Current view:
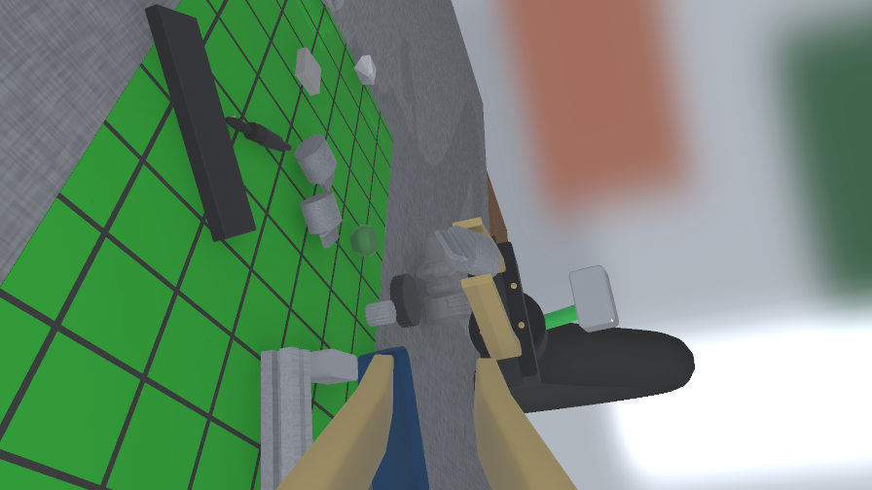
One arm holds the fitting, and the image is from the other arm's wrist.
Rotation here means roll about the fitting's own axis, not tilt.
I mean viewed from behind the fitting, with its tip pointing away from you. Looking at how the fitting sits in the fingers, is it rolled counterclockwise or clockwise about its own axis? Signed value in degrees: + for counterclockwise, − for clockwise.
-26
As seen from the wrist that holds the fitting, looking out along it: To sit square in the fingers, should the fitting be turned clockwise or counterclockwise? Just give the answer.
counterclockwise
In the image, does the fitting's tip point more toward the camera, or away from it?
toward
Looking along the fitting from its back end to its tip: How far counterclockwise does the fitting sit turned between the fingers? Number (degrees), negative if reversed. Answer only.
-26
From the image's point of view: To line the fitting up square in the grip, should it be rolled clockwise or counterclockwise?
clockwise
